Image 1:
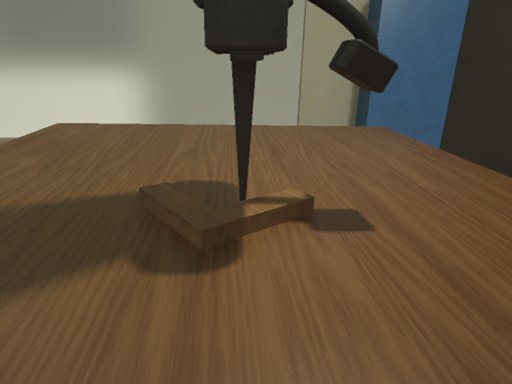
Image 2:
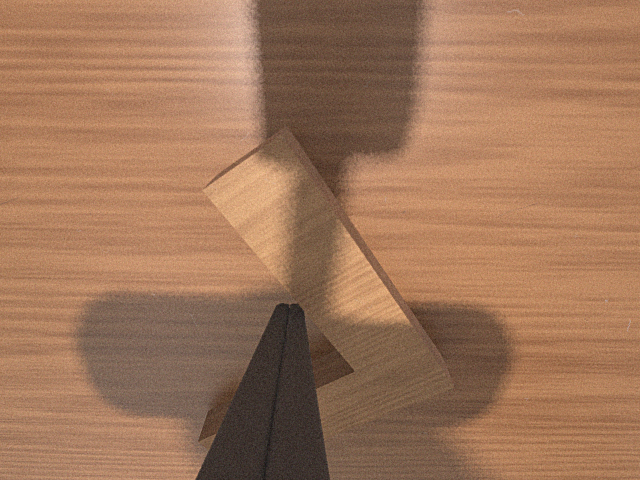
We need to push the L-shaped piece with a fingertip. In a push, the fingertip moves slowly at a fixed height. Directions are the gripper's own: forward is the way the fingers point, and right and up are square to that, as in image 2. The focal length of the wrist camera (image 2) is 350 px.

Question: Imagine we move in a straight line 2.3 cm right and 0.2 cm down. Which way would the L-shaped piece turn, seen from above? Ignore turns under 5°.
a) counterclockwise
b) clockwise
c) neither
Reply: b
